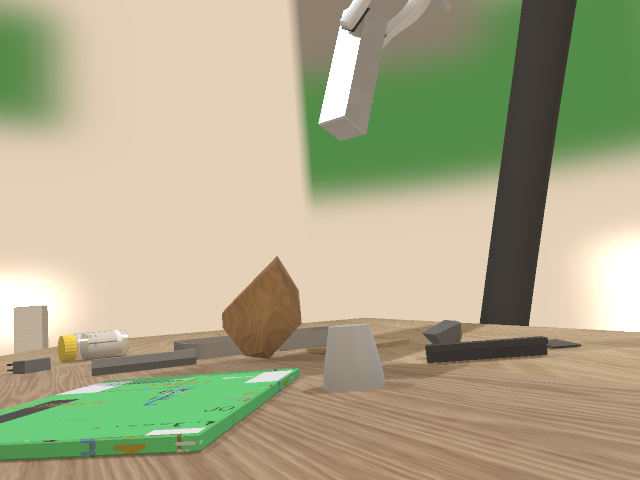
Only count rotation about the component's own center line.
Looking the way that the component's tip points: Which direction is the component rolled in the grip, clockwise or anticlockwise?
clockwise
